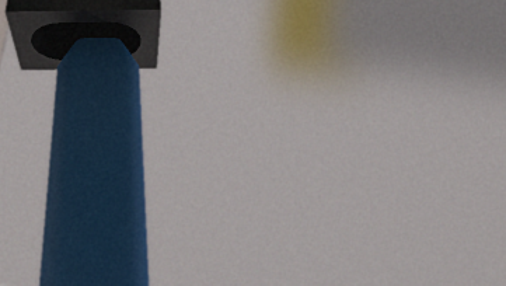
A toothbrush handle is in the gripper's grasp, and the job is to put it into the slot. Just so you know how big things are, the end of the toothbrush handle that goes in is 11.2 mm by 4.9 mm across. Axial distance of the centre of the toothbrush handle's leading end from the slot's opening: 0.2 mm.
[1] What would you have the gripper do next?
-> Shift the toothbrush handle 2 mm left. Then guide it straight in.

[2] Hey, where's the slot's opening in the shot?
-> [86, 42]

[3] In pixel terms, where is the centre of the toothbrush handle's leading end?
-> [98, 44]

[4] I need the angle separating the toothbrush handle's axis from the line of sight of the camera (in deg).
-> 56.1 degrees

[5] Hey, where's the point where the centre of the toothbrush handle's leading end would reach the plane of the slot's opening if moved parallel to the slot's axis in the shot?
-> [98, 43]

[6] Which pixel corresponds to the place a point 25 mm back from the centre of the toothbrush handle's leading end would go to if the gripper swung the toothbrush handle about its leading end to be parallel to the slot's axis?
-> [94, 241]
